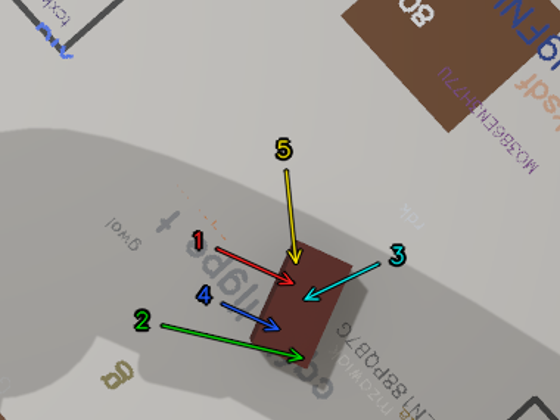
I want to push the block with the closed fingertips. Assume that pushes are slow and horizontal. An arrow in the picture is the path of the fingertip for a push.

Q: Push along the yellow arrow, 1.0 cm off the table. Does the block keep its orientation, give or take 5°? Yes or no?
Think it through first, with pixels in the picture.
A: The push goes from (286, 170) to (295, 262).
In the picture, it goes mostly down.
The center of mass is at (300, 302).
The push's line passes through the center of mass.
Pushing down, through the center of mass, slides it with almost no turn.
Answer: Yes
